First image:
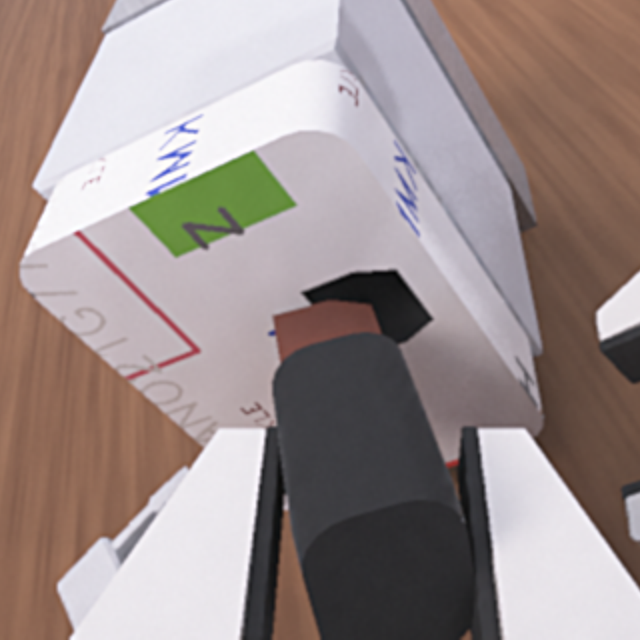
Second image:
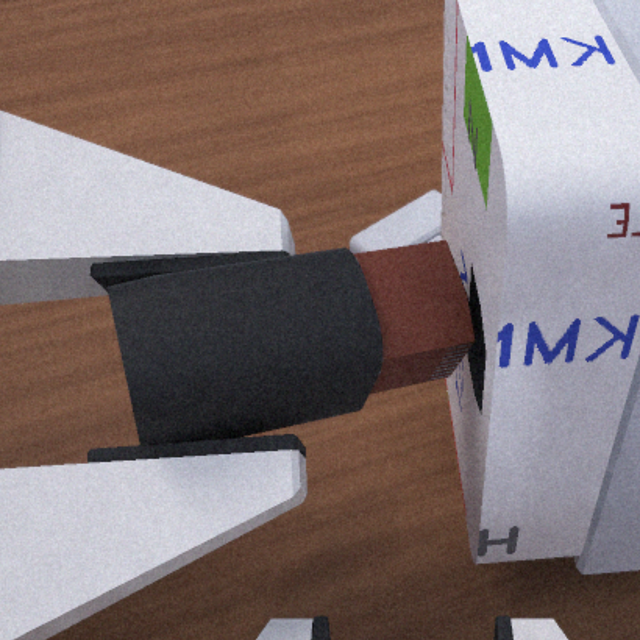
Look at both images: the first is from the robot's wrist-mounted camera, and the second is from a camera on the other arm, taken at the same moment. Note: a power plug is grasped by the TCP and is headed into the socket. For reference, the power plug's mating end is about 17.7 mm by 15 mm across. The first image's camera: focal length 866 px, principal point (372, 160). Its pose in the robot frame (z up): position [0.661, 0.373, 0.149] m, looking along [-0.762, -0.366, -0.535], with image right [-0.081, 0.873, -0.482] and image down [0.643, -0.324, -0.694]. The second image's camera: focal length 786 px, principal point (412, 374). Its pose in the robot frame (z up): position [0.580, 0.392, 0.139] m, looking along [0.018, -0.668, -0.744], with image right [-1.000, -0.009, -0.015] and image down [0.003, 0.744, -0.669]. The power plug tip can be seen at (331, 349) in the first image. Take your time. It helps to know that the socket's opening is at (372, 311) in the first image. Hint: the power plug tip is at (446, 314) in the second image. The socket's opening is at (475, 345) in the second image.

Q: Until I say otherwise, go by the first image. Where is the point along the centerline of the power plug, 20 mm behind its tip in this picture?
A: (353, 433)

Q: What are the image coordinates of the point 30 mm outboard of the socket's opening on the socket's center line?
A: (372, 486)

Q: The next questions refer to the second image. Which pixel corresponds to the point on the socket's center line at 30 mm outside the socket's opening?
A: (261, 361)

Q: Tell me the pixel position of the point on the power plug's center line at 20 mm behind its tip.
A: (317, 339)

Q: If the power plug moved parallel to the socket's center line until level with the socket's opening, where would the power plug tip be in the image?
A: (468, 313)

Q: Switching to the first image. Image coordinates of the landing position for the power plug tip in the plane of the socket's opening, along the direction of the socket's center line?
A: (331, 333)

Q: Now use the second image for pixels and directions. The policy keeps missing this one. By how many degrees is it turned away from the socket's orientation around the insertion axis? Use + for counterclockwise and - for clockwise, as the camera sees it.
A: -20°

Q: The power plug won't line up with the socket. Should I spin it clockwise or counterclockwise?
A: Spin it 20° counterclockwise.

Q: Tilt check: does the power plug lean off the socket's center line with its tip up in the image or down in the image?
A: up

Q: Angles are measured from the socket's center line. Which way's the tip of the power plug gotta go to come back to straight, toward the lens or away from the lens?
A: Toward

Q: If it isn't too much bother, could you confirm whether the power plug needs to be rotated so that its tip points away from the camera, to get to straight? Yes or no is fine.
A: No

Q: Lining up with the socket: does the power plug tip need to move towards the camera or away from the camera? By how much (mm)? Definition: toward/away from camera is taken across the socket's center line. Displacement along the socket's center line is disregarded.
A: 6.8 mm towards

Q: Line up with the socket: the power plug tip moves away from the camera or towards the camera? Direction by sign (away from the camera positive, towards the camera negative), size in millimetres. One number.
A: -6.8

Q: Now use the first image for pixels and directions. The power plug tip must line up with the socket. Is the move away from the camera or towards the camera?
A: towards
